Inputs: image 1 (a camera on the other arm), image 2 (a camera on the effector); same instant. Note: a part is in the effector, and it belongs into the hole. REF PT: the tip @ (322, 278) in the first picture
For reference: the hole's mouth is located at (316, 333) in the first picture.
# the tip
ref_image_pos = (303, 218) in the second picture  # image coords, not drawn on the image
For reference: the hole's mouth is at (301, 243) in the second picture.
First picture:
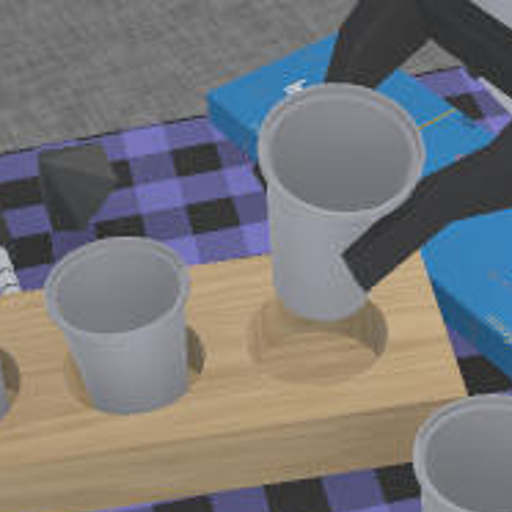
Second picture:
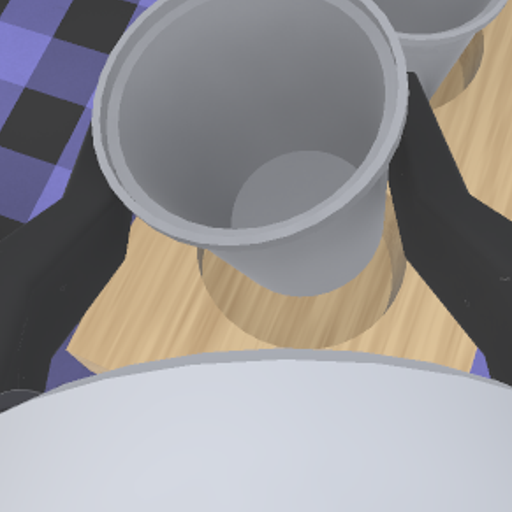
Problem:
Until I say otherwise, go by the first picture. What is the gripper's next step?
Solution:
Tilt the part's top 6° left and 11° farther from the camera, pivoting on its tip. Then slide it straight in.
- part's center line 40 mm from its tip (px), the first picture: (340, 155)
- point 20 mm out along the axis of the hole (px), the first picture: (314, 272)
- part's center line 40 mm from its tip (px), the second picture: (246, 100)
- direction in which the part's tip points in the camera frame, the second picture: [0.23, 0.42, 0.88]
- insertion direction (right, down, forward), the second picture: [0.01, 0.43, 0.90]
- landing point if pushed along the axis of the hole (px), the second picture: (297, 252)
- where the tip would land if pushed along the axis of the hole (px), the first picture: (323, 332)
